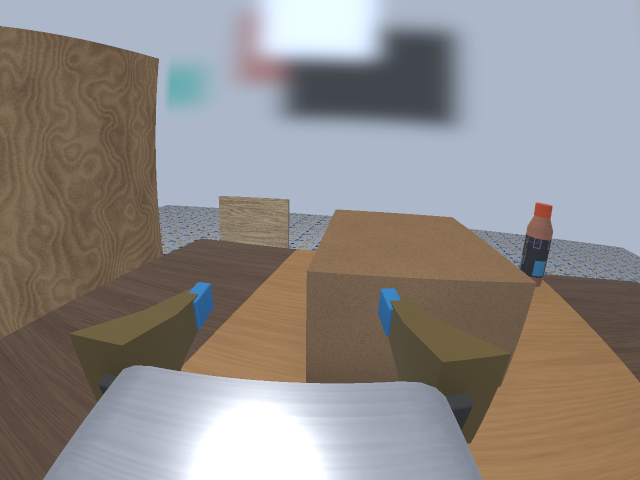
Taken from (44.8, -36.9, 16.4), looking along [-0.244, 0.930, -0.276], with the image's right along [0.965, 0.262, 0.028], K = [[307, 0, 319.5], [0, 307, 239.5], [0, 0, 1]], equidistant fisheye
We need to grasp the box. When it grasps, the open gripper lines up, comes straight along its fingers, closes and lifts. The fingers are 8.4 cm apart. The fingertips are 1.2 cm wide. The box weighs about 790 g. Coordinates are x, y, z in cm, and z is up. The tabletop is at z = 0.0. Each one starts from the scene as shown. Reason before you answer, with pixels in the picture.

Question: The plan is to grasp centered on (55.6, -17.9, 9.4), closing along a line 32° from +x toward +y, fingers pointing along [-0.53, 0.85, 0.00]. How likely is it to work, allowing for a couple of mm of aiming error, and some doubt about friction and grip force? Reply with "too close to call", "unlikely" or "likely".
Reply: Open fingertips: (507, 292) and (569, 274)
Their height above the table: 9.4 cm
Way in: clear.
Between the pads: nothing. They close 0.5 cm short of it.
Answer: unlikely

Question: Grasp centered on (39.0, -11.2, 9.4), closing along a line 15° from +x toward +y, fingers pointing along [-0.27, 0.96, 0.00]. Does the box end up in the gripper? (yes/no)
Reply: Open fingertips: (283, 232) and (377, 235)
Their height above the table: 9.4 cm
Way in: a finger hits the box at (415, 277).
Answer: no
